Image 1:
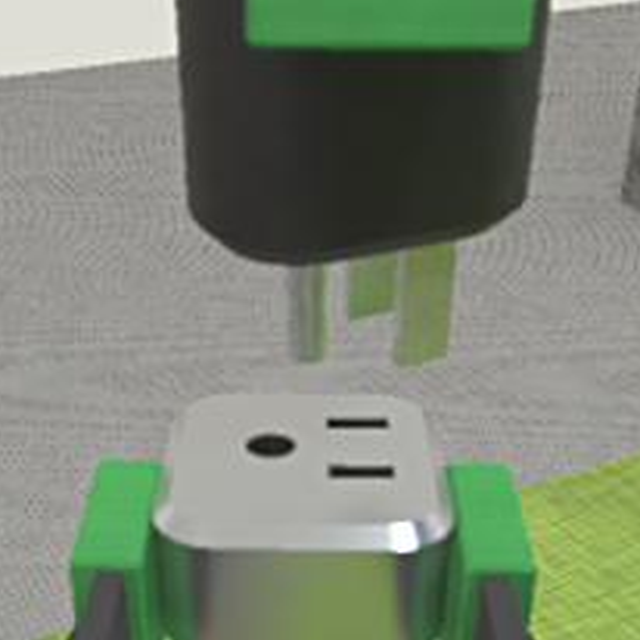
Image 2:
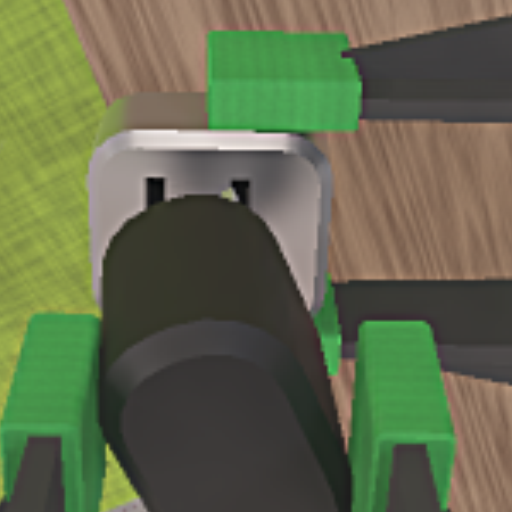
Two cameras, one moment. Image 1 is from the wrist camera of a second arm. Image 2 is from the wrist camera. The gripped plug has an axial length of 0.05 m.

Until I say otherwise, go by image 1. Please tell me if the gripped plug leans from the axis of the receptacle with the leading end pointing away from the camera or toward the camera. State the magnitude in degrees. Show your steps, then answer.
If it were straight, the gripped plug would be seen about 67° from end-on
It's seen about 62° from end-on
Its rear end leans 67 - 62 = 5° toward the camera, so its leading end points away from the camera
Answer: Away, 5 degrees

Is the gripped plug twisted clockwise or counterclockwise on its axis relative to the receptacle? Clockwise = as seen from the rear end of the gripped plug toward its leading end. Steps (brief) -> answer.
Across its leading end, its midline runs from [289, 360] to [417, 333]
Matched to the receptacle, that would run from [283, 346] to [425, 346]
So it's rolled about 24° counterclockwise
Answer: Counterclockwise

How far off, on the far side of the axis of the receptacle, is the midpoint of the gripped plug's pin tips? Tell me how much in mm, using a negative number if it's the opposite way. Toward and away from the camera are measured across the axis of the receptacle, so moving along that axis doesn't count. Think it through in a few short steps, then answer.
Image 1: leading end at [354, 346], receptacle at [318, 446]
Image 2: leading end at [208, 253], receptacle at [197, 232]
Let g be the gap along the axis, d the offset away from image 1's camera, and s the offset to the right in image 1
s ≈ 4.0 mm
In image 1 it looks 11.6 mm out along the axis: 0.88 g + 0.47 d - 0.01 s = 11.6
In image 2 it looks 1.7 mm across the axis (right is positive): -1.0 d - 0.03 s = 1.7
Solving: g = 14.2 mm, d = -1.8 mm
Answer: -1.8

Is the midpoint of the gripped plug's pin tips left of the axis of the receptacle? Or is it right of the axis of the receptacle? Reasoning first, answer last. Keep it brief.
Leading end at [354, 346], receptacle at [318, 446]
Gap along the axis ≈ 14.2 mm
Pushed straight in, it lands at [350, 454]
Its miss has a component of 32.6 px right
Scale that way ≈ 8.11 px/mm
Offset = 32.6 / 8.11 = 4.0 mm
Answer: Right

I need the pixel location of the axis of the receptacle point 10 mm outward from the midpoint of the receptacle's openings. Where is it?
[319, 372]

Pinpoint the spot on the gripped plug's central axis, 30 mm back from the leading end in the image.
[363, 77]

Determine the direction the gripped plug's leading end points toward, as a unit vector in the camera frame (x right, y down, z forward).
[0.00, 0.79, 0.61]

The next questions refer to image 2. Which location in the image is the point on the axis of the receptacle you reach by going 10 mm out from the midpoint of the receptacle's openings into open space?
[195, 264]

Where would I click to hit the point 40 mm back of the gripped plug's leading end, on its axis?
[226, 419]

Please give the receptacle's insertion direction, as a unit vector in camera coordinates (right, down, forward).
[0.02, -0.55, 0.83]

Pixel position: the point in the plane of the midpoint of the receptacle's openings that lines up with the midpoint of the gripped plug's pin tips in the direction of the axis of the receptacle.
[210, 209]
